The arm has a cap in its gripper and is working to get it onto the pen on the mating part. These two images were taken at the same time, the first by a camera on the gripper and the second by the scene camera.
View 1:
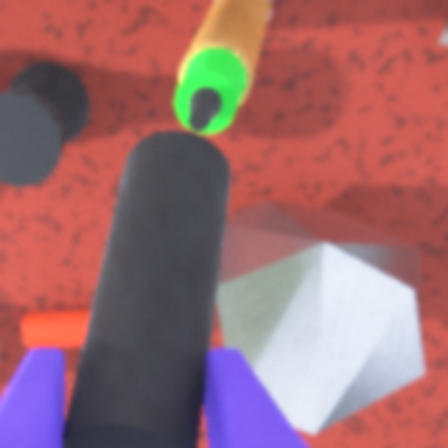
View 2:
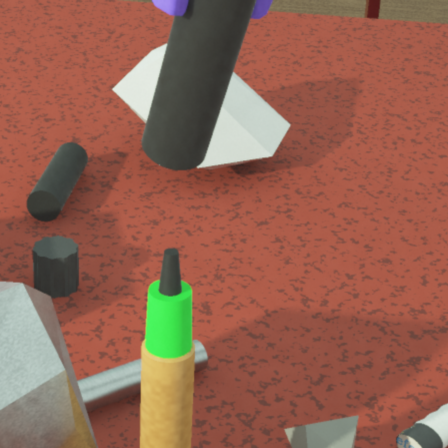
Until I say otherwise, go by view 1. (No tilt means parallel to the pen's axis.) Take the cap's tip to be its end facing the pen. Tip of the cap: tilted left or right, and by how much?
Left by 7°

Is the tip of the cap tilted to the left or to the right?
The tip is tilted to the left.

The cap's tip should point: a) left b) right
b

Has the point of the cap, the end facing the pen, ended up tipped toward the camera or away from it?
Toward the camera
